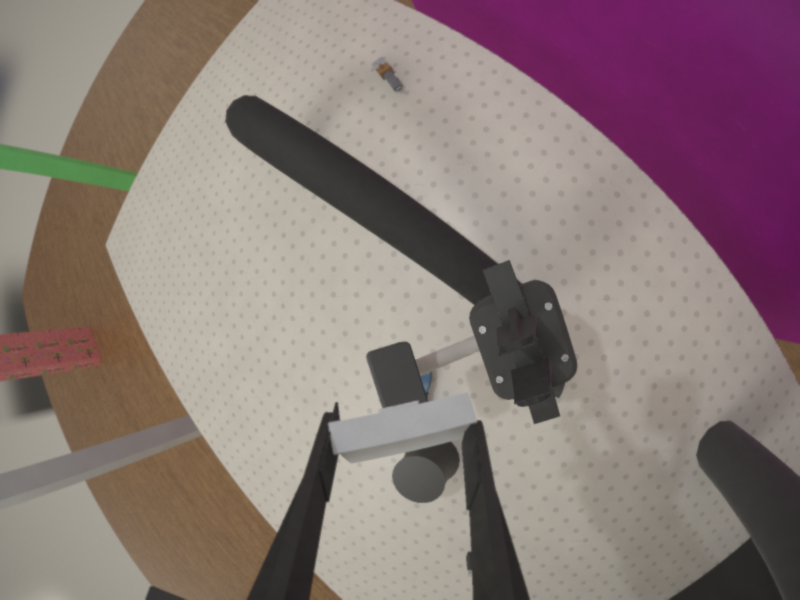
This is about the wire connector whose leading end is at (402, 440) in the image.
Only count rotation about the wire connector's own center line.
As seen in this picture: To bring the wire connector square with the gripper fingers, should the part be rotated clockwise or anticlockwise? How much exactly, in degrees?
16° clockwise
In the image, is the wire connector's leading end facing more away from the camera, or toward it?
Away
